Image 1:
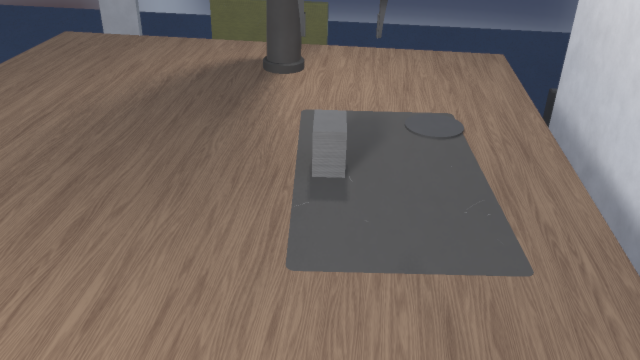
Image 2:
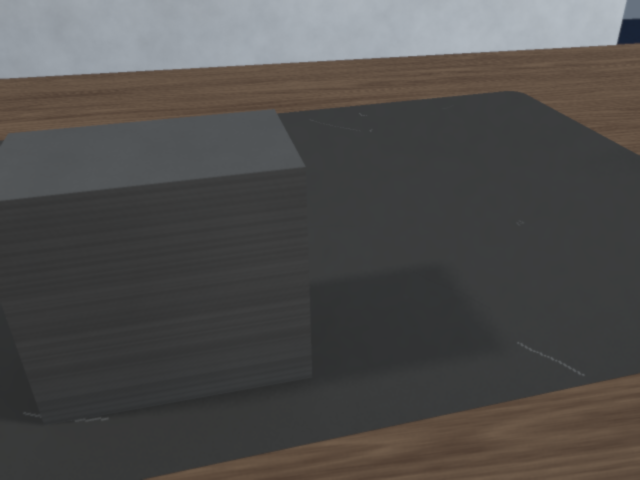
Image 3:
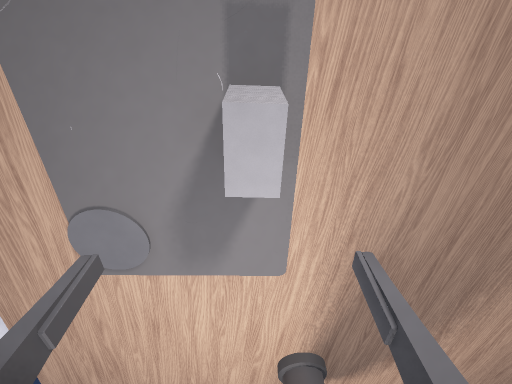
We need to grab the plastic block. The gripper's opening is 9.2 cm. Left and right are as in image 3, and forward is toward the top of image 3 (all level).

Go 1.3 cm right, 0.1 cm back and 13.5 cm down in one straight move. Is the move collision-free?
Yes
